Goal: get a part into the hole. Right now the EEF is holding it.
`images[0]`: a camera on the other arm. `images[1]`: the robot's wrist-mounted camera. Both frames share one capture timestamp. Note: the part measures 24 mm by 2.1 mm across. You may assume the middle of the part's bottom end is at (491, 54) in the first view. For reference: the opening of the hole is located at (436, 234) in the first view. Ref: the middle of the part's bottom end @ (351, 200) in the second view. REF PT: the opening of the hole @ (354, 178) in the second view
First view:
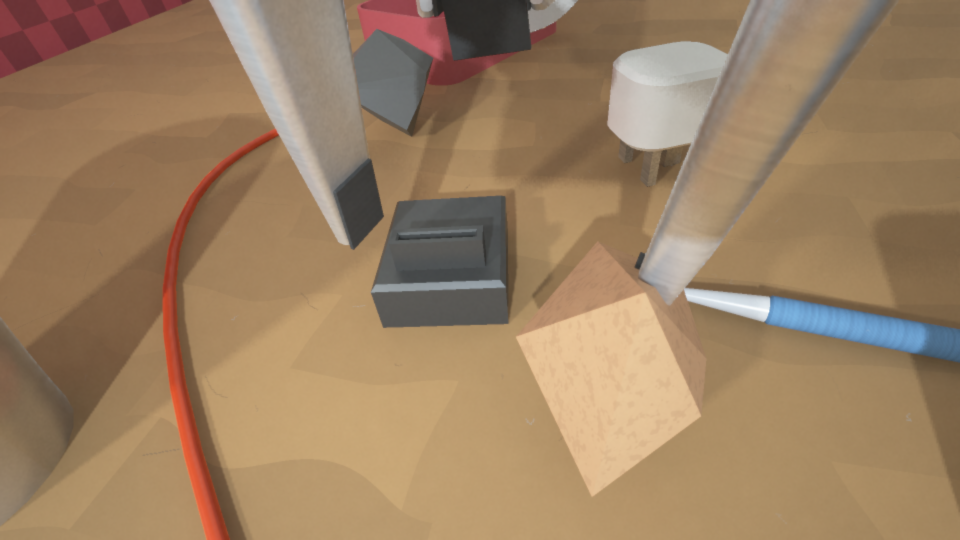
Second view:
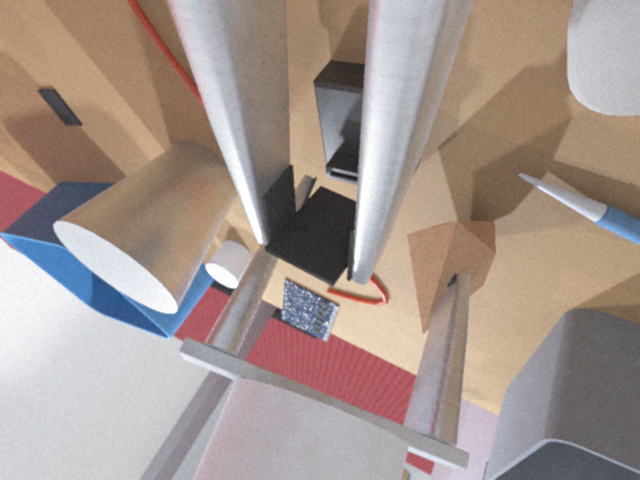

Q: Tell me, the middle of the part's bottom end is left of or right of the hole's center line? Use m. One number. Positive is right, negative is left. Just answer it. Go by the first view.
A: 0.024
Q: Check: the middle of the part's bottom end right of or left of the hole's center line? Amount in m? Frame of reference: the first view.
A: right, 0.024 m
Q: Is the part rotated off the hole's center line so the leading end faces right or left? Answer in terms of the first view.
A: right
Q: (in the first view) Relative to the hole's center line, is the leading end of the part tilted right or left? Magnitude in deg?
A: right, 4°
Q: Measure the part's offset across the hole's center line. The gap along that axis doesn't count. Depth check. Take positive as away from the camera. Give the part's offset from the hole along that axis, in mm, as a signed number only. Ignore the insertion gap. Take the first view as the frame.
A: +31
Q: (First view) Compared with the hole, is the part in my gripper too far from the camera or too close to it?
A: It's too far from the camera.
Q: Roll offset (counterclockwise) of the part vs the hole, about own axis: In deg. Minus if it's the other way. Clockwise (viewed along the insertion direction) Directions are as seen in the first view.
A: -7
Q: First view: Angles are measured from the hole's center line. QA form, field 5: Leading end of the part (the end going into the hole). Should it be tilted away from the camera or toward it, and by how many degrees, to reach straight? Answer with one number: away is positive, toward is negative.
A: 5°
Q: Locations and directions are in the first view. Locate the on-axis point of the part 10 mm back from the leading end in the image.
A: (486, 18)
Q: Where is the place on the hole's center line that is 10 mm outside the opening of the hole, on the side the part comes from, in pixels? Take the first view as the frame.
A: (431, 208)
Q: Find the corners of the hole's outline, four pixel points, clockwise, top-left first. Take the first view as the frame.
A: (398, 233), (475, 230), (474, 235), (397, 239)
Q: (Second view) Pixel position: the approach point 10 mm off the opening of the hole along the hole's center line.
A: (345, 193)
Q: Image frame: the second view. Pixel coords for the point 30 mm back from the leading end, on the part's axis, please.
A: (301, 262)
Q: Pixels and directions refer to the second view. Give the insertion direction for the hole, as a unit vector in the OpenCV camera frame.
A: [0.45, -0.73, 0.52]
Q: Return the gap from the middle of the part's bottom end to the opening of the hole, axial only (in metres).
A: 0.042 m
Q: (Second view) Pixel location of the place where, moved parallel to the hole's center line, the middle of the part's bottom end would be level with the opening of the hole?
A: (395, 126)
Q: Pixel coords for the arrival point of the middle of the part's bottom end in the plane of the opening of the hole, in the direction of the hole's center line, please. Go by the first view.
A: (500, 174)
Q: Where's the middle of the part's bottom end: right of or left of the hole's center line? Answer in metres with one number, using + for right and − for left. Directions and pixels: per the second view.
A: 0.003
